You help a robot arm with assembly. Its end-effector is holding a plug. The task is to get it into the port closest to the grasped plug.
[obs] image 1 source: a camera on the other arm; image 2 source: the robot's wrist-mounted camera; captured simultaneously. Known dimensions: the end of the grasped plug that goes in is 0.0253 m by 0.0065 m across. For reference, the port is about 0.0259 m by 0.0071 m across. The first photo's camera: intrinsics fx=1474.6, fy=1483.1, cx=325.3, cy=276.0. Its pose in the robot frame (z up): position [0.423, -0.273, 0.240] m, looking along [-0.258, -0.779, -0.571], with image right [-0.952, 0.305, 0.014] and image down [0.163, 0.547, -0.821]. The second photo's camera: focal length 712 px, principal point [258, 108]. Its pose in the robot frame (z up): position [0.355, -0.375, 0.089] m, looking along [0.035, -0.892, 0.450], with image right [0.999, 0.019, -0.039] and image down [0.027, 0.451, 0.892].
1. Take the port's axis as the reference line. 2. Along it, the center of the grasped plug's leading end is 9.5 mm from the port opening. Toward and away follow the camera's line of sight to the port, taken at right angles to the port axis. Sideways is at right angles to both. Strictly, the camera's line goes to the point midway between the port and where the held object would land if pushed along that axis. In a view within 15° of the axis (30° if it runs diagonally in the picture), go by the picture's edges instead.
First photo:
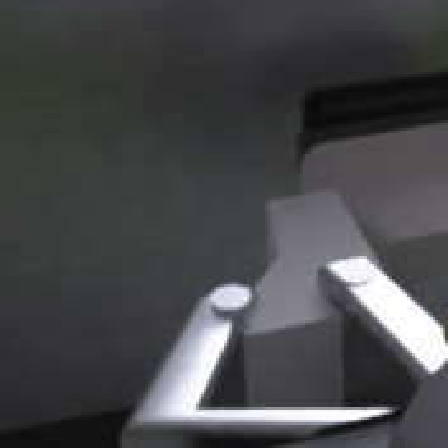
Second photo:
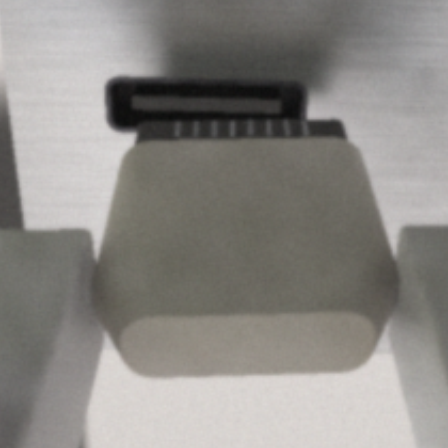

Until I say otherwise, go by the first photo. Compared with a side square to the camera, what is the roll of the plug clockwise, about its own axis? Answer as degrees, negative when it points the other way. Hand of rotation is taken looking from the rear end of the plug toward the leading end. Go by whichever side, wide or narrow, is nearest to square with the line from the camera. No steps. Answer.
30
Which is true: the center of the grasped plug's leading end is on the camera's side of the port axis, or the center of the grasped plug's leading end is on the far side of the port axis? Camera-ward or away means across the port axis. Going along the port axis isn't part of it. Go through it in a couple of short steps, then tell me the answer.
The first photo: leading end at [378, 137], port at [387, 103]
The second photo: leading end at [241, 142], port at [206, 107]
Let g be the gap along the axis, d the offset away from the first photo's camera, and s the offset to the right in the first photo
s ≈ -4.0 mm
In the first photo it looks 3.2 mm out along the axis: 0.57 g + 0.82 d + 0.01 s = 3.2
In the second photo it looks 3.9 mm out along the axis: 0.45 g - 0.71 d + 0.54 s = 3.9
Solving: g = 9.4 mm, d = -2.6 mm
Answer: camera's side
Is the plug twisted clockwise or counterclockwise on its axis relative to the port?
counterclockwise
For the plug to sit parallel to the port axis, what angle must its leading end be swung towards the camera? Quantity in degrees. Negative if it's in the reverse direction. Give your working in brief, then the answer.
Leading end at [378, 137]
20 mm back along its center line: [424, 203]
If it were straight, that would be at [427, 207]
The difference has a component of 4.3 px towards the camera
At about 5.72 px/mm, that's 4.3 / 5.72 = 0.8 mm
Its rear end leans asin(0.8 / 20) = 2° that way, so its leading end points away from the camera
Answer: 2
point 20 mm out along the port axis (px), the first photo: [434, 167]
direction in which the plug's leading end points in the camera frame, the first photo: [-0.29, -0.52, 0.80]
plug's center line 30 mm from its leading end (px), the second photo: [247, 320]
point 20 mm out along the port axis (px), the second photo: [198, 188]
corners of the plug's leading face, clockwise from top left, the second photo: [137, 121], [344, 117], [341, 162], [141, 165]
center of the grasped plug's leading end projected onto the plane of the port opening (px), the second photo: [241, 107]
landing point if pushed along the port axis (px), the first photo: [358, 108]
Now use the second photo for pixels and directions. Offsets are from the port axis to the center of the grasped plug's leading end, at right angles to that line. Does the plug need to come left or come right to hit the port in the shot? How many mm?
Left, 4.7 mm
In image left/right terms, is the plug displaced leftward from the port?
No
